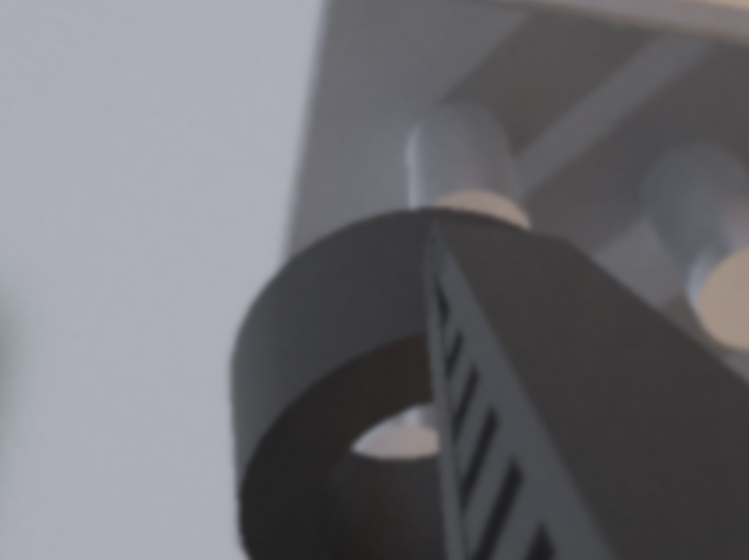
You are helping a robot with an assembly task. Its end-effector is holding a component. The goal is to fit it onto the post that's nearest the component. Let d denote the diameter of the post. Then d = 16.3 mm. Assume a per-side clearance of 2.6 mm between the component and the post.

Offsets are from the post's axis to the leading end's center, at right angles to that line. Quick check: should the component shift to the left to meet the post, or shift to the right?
It should shift to the right.
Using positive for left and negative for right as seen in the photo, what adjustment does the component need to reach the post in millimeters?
-7.5 mm
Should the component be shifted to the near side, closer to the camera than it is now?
No
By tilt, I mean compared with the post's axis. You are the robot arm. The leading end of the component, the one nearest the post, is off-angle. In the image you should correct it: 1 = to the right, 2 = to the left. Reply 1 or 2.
1
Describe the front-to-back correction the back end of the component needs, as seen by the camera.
Leaning toward the camera
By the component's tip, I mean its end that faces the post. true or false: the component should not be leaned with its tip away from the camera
false
